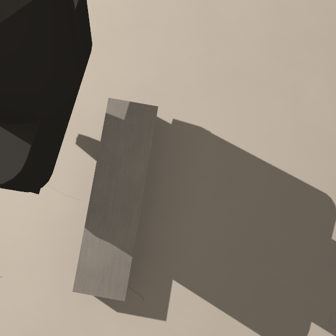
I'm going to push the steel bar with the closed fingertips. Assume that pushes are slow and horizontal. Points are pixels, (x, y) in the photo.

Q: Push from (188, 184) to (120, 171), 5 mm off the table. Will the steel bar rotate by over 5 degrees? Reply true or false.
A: true
